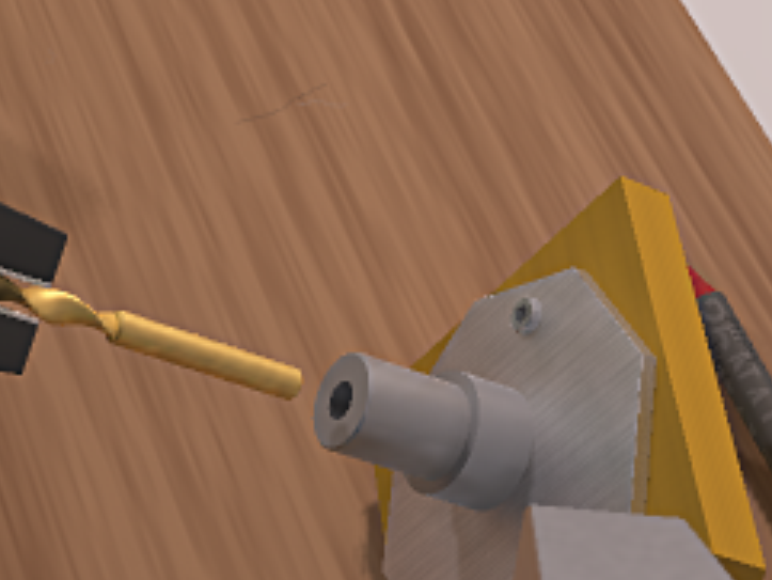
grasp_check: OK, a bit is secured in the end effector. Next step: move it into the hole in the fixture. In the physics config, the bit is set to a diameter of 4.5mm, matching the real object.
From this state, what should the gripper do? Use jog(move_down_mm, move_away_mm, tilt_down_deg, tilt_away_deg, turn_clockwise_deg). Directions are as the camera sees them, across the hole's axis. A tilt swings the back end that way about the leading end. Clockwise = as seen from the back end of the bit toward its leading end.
jog(0.1, 0.0, 0, 0, 0)

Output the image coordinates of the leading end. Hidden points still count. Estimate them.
(294, 385)

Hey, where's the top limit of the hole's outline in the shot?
(346, 381)

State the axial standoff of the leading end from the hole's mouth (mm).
7.5 mm

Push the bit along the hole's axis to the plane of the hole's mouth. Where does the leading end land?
(340, 399)

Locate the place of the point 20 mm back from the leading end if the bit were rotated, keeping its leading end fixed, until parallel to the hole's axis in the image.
(167, 344)
